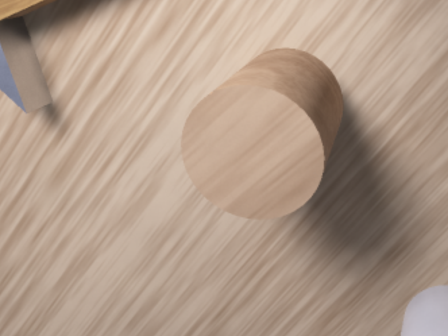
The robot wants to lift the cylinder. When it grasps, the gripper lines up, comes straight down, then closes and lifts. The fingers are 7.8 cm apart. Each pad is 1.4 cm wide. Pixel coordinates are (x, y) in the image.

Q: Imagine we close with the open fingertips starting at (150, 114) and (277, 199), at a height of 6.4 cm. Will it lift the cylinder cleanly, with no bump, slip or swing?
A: No
